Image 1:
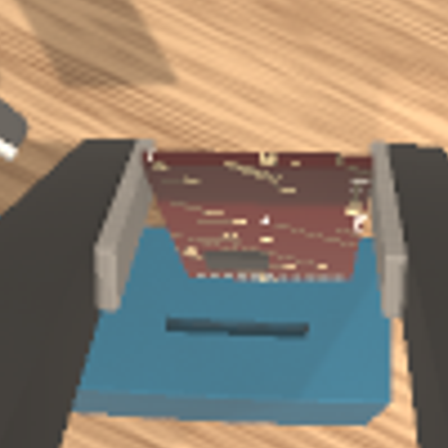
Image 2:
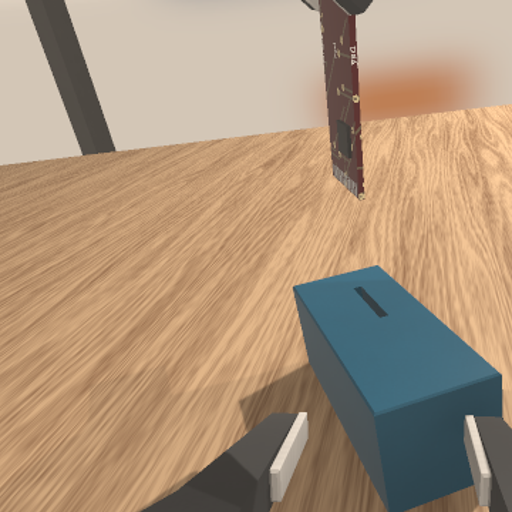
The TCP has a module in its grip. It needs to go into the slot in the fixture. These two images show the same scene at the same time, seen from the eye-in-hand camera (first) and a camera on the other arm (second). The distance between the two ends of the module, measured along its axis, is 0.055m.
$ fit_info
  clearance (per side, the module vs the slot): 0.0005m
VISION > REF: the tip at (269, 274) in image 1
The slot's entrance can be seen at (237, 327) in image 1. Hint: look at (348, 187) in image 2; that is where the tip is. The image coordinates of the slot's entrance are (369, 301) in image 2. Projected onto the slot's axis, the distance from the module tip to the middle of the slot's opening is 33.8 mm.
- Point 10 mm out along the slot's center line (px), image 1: (240, 314)
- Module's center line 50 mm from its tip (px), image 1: (258, 173)
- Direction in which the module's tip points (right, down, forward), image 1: [0.02, 0.44, 0.90]
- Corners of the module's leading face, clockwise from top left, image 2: (333, 175), (338, 175), (364, 199), (359, 200)
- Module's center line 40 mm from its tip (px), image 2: (336, 20)
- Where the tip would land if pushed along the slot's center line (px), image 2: (365, 298)
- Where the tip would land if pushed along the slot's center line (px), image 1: (253, 325)
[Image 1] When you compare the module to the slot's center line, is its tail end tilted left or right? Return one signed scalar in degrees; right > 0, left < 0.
-6.0
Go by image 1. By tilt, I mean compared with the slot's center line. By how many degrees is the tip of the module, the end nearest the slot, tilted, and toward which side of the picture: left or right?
6.0° to the right
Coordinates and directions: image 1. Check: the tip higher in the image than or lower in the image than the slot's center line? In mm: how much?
Higher, 0.5 mm
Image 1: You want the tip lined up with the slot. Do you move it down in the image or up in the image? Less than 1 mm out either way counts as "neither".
neither
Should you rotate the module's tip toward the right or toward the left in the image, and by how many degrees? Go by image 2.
Toward the right, 4.8°
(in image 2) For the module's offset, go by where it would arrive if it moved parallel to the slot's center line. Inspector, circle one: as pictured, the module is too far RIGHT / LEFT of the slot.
Left
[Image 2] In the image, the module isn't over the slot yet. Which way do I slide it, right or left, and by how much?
Right, 1.3 mm
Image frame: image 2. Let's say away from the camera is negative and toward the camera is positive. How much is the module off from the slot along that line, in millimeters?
-2.7 mm
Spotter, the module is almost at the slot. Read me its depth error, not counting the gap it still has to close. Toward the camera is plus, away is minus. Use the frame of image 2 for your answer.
-2.7 mm
